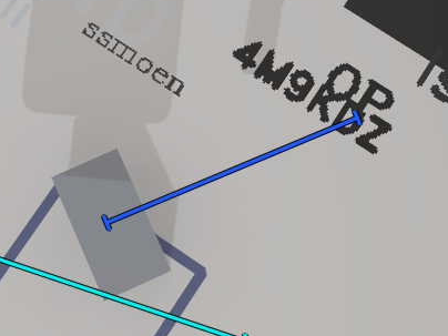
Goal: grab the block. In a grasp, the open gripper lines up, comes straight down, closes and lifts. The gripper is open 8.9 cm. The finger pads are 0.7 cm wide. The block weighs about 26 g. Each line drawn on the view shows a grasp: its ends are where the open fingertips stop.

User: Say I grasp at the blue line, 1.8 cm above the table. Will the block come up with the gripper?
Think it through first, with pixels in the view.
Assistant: Open fingertips: [106, 222] and [357, 117]
Way in: a finger hits the block at [69, 219].
Answer: No.
